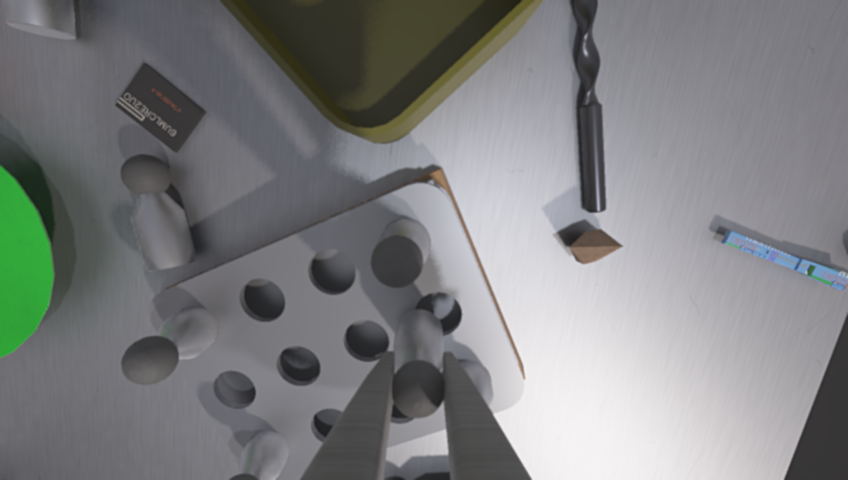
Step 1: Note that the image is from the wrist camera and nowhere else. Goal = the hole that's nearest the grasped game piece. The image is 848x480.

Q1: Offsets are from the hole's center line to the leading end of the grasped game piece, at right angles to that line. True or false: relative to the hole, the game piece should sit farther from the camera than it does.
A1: False
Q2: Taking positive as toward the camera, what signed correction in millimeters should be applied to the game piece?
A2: +8 mm
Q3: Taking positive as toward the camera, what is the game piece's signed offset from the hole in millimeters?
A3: -8 mm
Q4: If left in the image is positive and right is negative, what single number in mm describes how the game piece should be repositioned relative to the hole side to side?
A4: -8 mm
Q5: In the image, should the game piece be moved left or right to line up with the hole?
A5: Right
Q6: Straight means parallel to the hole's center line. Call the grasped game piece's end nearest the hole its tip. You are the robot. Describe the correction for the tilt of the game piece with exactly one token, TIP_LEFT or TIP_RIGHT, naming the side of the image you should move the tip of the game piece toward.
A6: TIP_RIGHT
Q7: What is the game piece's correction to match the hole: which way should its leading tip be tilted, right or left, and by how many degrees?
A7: Right, 4 degrees
